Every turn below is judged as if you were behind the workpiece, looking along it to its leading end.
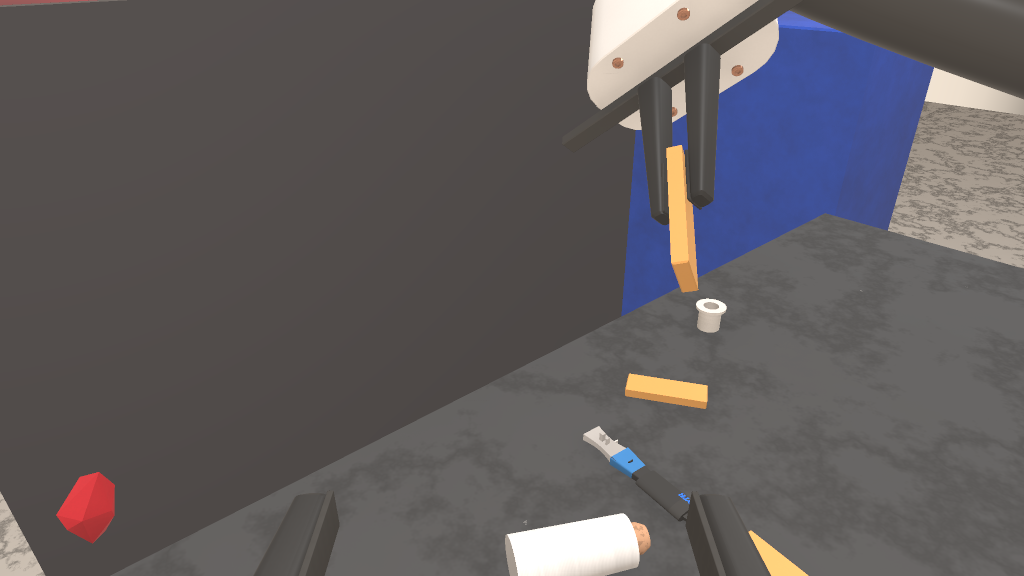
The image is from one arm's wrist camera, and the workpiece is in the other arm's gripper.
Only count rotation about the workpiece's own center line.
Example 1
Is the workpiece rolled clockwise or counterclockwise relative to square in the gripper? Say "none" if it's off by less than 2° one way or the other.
Counterclockwise
